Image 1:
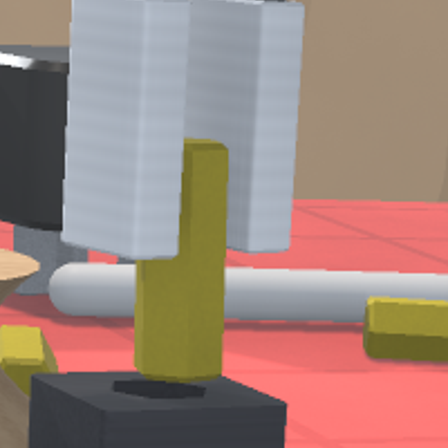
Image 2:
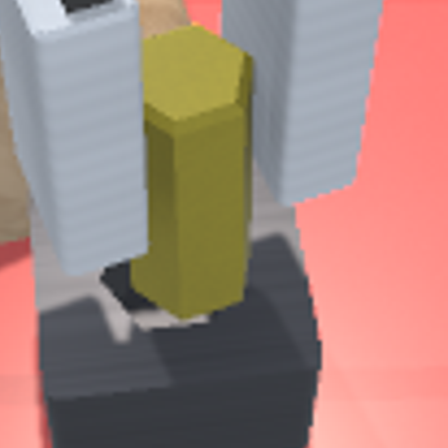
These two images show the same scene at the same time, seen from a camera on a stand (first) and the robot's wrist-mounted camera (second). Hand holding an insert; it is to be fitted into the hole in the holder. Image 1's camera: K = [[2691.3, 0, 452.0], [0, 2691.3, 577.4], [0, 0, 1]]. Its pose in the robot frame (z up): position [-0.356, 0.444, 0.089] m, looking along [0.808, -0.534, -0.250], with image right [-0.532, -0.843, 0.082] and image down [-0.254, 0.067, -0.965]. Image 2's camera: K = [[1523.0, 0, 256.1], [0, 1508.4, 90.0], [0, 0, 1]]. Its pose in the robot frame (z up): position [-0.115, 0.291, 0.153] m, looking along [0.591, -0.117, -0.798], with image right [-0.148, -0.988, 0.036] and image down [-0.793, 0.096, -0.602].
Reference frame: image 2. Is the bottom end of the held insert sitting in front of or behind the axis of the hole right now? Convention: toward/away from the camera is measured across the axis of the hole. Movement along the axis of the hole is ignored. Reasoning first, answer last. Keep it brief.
Image 2: leading end at (192, 272), hole at (170, 270)
Image 1: leading end at (177, 376), hole at (158, 389)
Let g be the gap along the axis, d the offset away from image 2's camera, and s the offset to the right in image 2
s ≈ 2.1 mm
In image 2 it looks -0.2 mm out along the axis: 0.5 g + 0.86 d - 0.01 s = -0.2
In image 1 it looks 1.8 mm out along the axis: 0.98 g + 0.18 d + 0.07 s = 1.8
Solving: g = 1.9 mm, d = -1.3 mm
So: in front
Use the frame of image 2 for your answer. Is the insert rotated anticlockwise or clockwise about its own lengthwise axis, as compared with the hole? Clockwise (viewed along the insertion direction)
anticlockwise
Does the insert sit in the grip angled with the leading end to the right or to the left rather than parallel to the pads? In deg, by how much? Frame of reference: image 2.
0 degrees
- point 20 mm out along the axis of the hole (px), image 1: (166, 240)
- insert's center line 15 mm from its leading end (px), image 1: (180, 264)
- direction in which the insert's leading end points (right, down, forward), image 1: [-0.05, 0.97, 0.23]
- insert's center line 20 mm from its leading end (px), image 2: (188, 152)
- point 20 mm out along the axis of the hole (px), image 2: (168, 159)
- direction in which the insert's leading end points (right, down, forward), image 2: [-0.02, 0.63, 0.78]
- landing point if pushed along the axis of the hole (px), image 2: (192, 282)
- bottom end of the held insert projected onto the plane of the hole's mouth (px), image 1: (176, 390)
